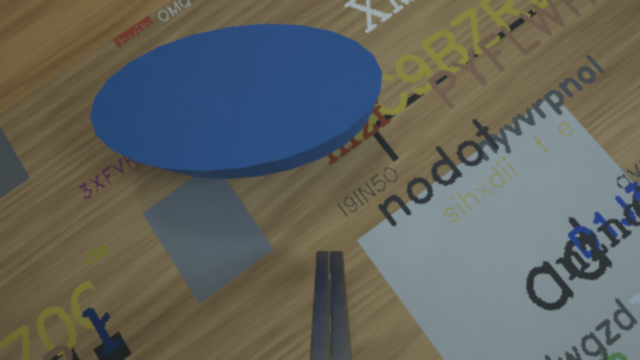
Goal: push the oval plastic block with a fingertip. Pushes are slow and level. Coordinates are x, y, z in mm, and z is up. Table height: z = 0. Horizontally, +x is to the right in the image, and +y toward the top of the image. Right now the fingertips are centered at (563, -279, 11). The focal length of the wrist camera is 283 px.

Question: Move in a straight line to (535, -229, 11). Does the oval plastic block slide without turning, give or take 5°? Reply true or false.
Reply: true
